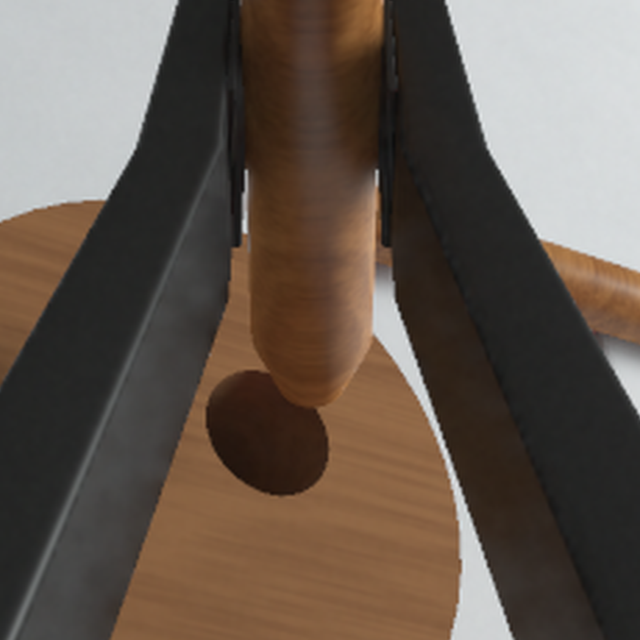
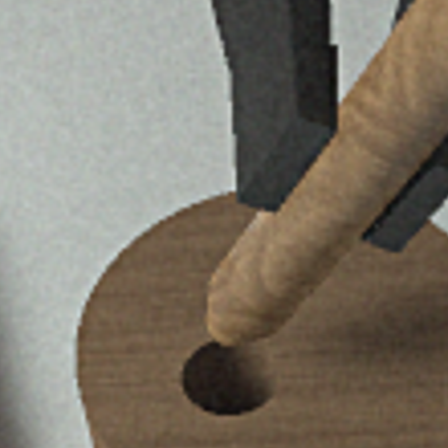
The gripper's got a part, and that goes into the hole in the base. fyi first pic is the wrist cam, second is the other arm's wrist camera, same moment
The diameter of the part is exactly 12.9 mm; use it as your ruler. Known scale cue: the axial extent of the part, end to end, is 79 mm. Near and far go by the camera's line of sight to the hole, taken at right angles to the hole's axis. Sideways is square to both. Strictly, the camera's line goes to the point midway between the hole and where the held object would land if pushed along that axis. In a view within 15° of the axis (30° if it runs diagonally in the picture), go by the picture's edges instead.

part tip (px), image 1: (311, 380)
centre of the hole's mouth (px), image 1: (268, 431)
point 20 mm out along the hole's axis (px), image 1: (351, 338)
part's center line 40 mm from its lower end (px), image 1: (311, 94)
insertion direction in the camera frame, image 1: [-0.46, 0.66, 0.59]
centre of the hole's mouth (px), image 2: (230, 376)
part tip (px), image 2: (228, 325)
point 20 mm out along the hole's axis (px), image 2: (221, 292)
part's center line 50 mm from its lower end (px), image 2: (385, 127)
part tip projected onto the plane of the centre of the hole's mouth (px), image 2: (234, 373)
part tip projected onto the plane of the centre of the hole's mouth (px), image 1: (264, 433)
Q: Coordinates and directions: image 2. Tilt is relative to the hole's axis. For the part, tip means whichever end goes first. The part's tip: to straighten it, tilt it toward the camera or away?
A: Toward, by 10°.
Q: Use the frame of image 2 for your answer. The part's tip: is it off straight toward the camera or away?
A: Away, by 10°.
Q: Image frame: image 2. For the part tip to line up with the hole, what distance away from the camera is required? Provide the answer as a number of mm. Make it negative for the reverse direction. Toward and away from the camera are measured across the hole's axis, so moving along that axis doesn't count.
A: -0.4
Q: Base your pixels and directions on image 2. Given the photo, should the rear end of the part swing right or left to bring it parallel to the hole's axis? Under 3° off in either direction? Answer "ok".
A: left
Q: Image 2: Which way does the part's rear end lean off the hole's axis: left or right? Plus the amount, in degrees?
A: right, 27°
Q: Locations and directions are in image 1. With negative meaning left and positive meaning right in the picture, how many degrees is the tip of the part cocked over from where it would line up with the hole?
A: 26°
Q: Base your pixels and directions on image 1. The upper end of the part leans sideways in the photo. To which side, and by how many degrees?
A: Left, 26°
